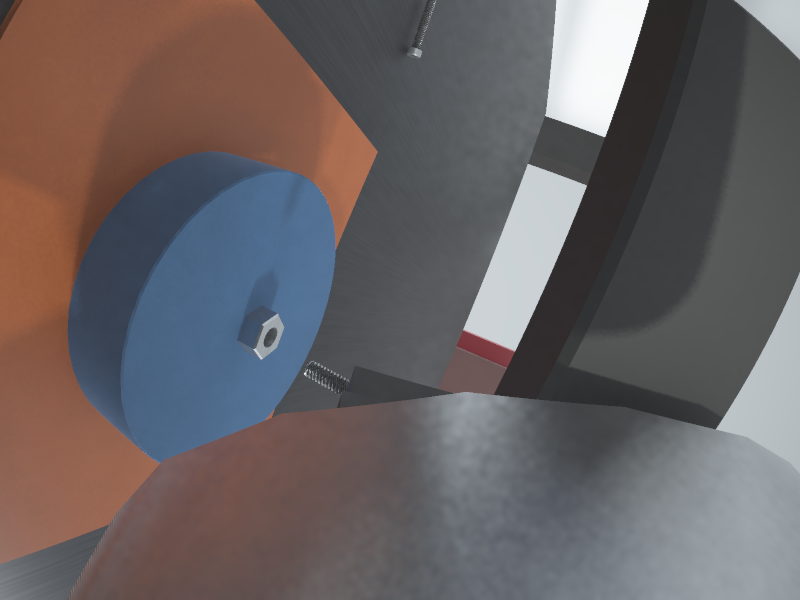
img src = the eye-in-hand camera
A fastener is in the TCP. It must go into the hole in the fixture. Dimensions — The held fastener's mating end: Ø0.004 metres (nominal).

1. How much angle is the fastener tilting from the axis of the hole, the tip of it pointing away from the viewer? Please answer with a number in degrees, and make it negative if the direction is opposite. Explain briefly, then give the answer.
Tip at (308, 367)
10 mm back along its center line: (347, 389)
If it were straight, that would be at (347, 387)
The difference has a component of 0.3 px away from the viewer
At about 1.33 px/mm, that's 0.3 / 1.33 = 0.2 mm
Its rear end leans asin(0.2 / 10) = 1° that way, so its tip points toward the viewer
Answer: -1
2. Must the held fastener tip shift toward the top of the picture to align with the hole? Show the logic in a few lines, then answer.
Tip at (308, 367), hole at (270, 337)
Gap along the axis ≈ 11.9 mm
Pushed straight in, it lands at (266, 345)
Its miss has a component of 9.2 px toward the bottom of the picture
Scale that way ≈ 4.31 px/mm
Offset = 9.2 / 4.31 = 2.1 mm
Answer: yes
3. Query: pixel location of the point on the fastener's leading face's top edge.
(312, 360)
